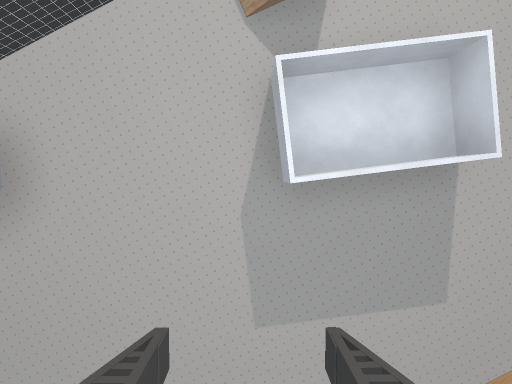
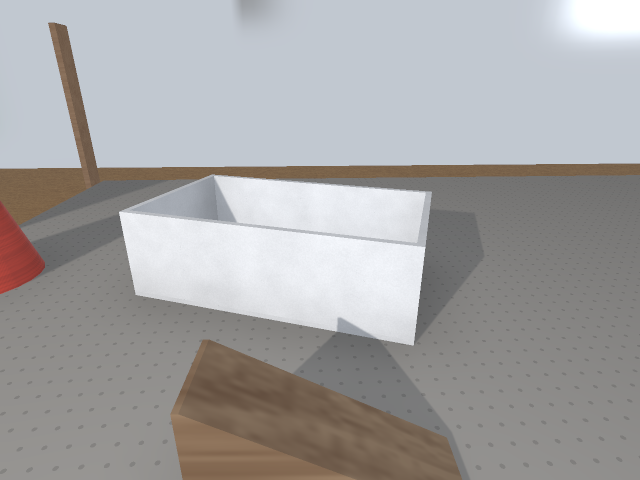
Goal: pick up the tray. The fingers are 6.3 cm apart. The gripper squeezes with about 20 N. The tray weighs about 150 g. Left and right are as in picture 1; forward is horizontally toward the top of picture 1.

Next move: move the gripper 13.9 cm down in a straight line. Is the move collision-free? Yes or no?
Yes
